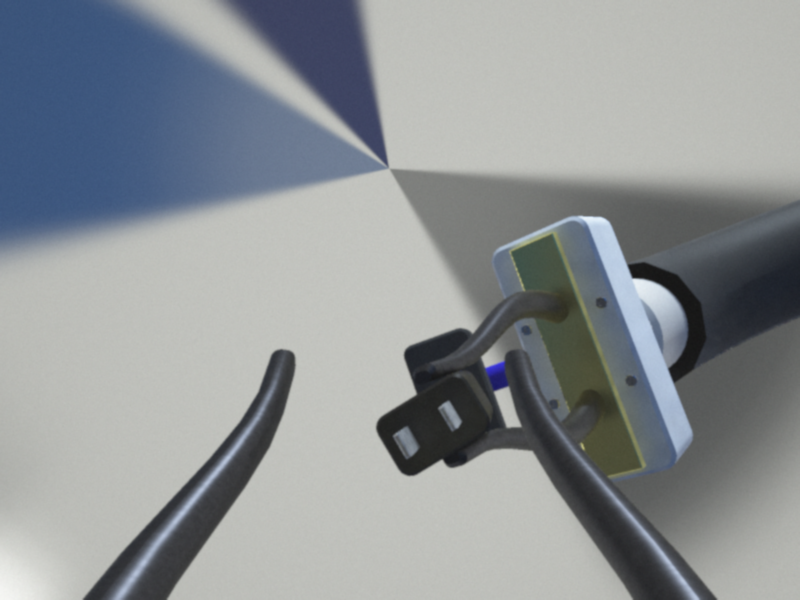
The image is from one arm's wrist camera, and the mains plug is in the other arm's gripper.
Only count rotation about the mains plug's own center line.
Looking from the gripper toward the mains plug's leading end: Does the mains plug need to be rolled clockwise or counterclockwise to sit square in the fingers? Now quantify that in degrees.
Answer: Counterclockwise, 12°
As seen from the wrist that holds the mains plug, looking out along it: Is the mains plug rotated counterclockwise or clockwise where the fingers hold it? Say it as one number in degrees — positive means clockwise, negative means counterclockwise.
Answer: +12
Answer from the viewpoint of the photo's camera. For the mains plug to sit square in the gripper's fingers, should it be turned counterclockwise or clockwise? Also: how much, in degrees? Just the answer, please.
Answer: Clockwise, 12°
